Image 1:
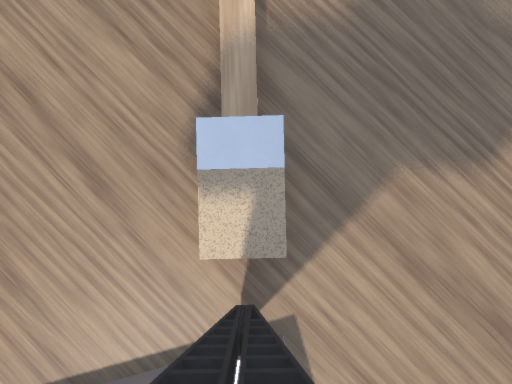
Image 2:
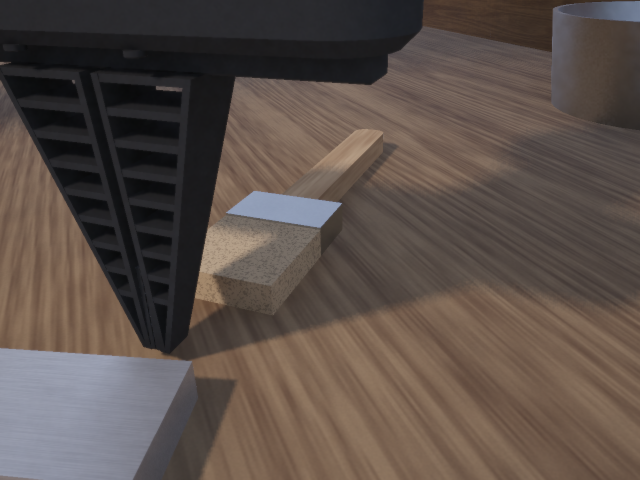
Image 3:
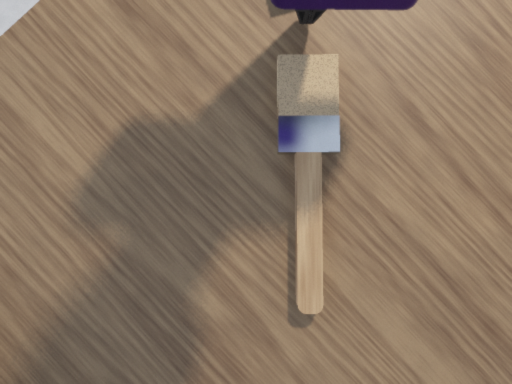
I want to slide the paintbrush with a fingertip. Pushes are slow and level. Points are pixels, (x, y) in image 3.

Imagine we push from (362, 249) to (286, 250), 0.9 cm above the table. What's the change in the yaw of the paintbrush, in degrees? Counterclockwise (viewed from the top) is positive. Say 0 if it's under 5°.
-17
